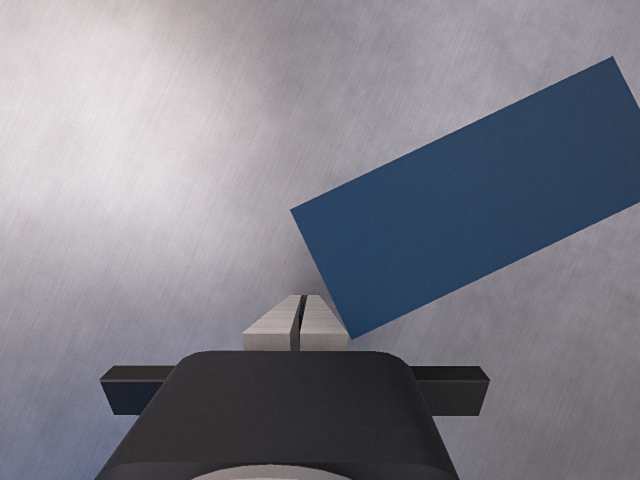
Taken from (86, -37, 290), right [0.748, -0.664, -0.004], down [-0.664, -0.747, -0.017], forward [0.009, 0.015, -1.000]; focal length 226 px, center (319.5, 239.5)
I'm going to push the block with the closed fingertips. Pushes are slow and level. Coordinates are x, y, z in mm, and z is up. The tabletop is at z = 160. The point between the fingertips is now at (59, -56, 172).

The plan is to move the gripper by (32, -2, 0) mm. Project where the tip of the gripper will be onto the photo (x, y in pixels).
(353, 269)

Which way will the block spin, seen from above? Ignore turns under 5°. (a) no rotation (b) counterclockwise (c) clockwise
a
